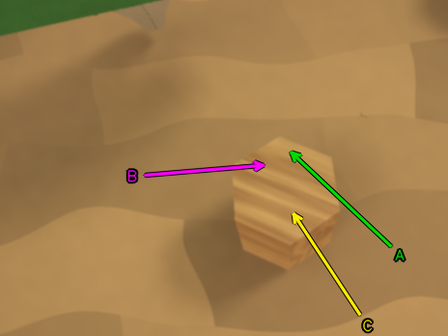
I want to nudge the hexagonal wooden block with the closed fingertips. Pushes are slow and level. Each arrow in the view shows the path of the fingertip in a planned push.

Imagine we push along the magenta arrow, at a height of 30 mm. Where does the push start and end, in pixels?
From [145, 175] to [262, 165]

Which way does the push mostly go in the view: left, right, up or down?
right

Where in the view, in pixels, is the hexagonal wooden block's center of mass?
[284, 206]

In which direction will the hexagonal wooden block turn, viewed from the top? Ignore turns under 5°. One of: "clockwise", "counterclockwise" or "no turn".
clockwise
